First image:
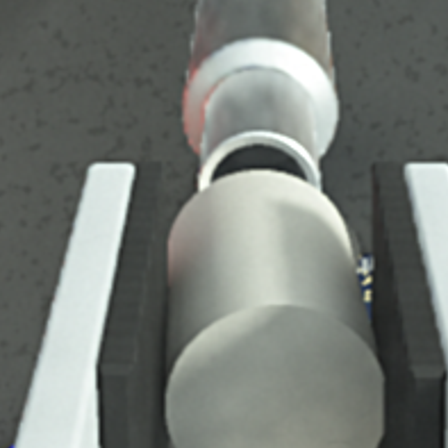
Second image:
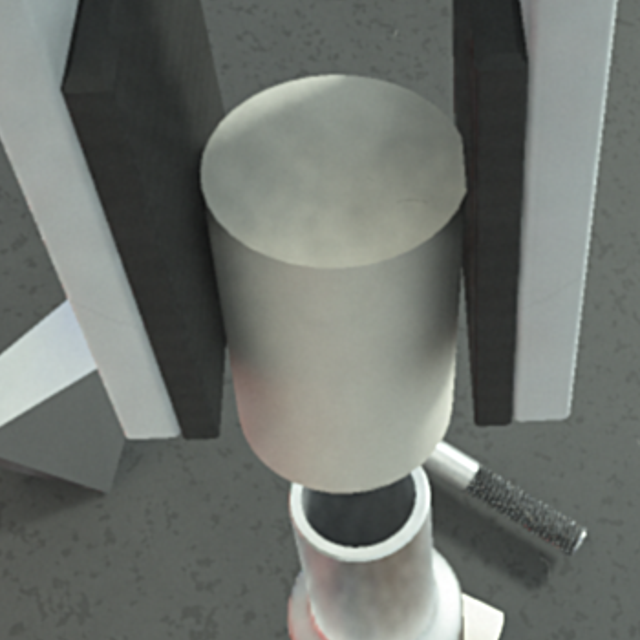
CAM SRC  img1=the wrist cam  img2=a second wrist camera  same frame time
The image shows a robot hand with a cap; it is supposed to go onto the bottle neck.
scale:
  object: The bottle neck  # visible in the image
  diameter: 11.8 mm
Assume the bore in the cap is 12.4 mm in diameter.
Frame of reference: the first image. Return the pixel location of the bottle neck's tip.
(258, 191)
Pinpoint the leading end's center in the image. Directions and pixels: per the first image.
(258, 254)
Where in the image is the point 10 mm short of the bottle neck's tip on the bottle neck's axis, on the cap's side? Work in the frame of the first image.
(258, 234)
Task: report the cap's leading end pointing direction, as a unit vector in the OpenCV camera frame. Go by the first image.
[-0.01, -0.23, 0.97]
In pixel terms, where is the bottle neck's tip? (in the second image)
(358, 495)
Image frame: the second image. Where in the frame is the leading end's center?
(345, 400)
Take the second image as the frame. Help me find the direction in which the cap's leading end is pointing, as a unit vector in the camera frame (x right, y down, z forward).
[0.00, 0.64, 0.77]
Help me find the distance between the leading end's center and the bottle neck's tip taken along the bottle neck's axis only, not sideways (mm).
14.1 mm
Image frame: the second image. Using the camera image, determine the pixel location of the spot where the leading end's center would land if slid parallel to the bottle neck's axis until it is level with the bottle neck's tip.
(359, 495)
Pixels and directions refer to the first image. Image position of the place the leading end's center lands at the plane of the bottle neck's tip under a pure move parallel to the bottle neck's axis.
(258, 191)
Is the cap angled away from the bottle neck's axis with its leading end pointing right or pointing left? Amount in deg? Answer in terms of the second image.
Left, 3°
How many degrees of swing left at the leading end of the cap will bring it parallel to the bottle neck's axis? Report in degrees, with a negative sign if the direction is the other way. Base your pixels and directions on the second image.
-3
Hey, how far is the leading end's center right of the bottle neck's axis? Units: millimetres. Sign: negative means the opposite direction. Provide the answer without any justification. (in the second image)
0.0
